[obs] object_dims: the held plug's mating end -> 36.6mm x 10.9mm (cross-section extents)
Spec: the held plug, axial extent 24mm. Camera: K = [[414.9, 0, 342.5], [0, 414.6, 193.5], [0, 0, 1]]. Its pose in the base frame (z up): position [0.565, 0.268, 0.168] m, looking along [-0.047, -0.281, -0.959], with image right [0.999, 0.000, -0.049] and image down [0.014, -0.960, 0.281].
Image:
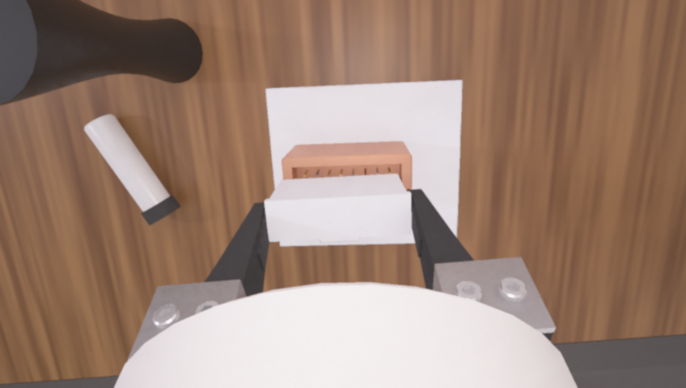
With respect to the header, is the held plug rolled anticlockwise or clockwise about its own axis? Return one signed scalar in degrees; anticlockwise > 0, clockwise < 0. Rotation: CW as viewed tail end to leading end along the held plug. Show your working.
Across its leading end, its midline runs from [282, 196] to [397, 190]
Matched to the header, that would run from [282, 195] to [397, 190]
So it's rolled about 1° anticlockwise
Final answer: 1
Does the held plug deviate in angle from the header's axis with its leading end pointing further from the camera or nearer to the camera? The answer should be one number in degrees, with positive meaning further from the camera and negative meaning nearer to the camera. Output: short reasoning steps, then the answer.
Leading end at [340, 193]
20 mm back along its center line: [338, 213]
If it were straight, that would be at [335, 213]
The difference has a component of 0.8 px nearer to the camera
At about 3.46 px/mm, that's 0.8 / 3.46 = 0.2 mm
Its tail end leans asin(0.2 / 20) = 1° that way, so its leading end points further from the camera
Final answer: 1
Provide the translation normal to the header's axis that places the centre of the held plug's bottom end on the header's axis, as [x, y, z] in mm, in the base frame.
[1.8, 1.2, 0.0]
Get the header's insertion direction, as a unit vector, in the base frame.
[0.00, 0.00, -1.00]
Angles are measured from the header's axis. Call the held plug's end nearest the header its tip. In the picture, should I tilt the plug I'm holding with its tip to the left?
No
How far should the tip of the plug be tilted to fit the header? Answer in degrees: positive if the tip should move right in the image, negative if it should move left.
+2°
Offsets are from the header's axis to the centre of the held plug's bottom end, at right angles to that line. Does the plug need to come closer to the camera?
Yes.
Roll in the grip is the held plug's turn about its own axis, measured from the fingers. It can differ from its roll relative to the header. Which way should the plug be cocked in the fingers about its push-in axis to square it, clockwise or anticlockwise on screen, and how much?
anticlockwise, 2°
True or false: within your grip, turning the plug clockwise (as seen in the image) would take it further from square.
True
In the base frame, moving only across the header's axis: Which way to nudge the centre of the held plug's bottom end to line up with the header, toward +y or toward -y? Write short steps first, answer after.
Move to the right ≈ 1.6 mm, along [0.99, -0.17, 0.00]
Move further from the camera ≈ -1.5 mm, along [-0.17, -0.99, 0.00]
y: 1.6 × -0.17 + -1.5 × -0.99 = 1.2 mm
Final answer: +y
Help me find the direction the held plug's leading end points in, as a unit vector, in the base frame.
[-0.04, 0.00, -1.00]
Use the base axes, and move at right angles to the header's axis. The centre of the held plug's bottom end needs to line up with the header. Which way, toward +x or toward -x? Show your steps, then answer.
Move to the right ≈ 1.6 mm, along [0.99, -0.17, 0.00]
Move further from the camera ≈ -1.5 mm, along [-0.17, -0.99, 0.00]
x: 1.6 × 0.99 + -1.5 × -0.17 = 1.8 mm
Final answer: +x
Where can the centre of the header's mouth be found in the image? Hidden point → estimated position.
[347, 181]
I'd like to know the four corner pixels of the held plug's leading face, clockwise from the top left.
[281, 179], [397, 173], [397, 206], [284, 212]
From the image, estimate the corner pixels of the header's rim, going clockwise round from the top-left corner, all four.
[291, 167], [401, 163], [401, 196], [294, 199]
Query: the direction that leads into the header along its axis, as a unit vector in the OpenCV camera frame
[0.05, -0.28, 0.96]
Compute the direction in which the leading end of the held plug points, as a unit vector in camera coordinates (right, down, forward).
[0.01, -0.28, 0.96]
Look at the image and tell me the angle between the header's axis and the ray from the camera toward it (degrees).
15°
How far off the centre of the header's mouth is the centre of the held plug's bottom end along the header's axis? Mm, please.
Unclear from nearly end-on: probably 0 to 14 mm. A look from the side would settle it.
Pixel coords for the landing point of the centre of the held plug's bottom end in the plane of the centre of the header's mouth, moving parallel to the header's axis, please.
[341, 185]
